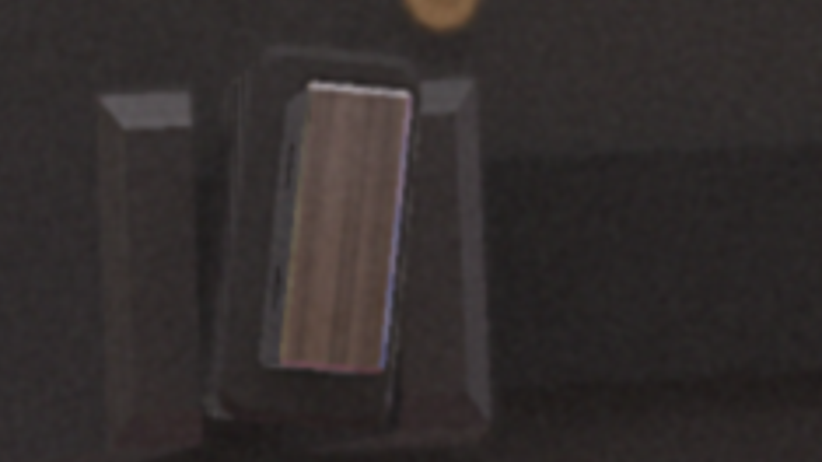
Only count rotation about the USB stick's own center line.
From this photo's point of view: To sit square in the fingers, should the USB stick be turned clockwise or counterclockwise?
counterclockwise
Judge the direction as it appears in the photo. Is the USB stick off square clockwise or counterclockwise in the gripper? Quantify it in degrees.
8° clockwise
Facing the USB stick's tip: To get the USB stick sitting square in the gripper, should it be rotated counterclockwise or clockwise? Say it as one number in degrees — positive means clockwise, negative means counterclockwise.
-8
